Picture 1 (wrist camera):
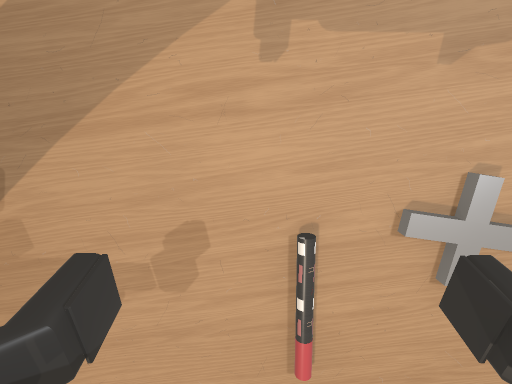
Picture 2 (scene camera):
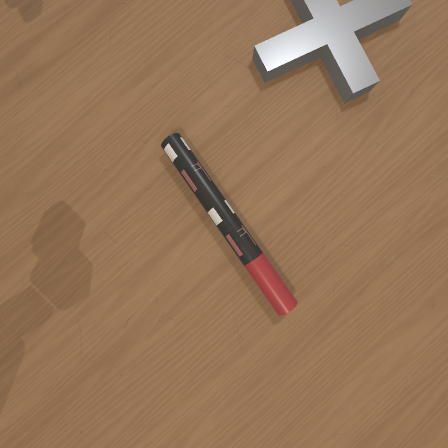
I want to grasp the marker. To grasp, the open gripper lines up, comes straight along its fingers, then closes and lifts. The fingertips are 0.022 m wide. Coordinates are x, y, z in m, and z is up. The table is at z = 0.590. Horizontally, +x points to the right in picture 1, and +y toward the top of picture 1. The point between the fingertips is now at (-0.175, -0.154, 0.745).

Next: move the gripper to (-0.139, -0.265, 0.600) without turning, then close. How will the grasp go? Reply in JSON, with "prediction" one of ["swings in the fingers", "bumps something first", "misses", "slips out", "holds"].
{"prediction": "holds"}

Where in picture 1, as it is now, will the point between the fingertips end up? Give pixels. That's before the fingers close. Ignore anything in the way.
(303, 310)

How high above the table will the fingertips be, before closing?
0.010 m

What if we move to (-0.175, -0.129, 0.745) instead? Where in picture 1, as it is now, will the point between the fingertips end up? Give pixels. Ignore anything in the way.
(284, 207)

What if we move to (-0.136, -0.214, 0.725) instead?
(364, 382)

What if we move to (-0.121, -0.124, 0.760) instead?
(506, 203)

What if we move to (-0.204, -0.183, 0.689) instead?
(216, 277)

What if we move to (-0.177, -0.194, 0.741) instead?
(273, 375)

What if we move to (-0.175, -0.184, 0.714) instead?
(274, 307)
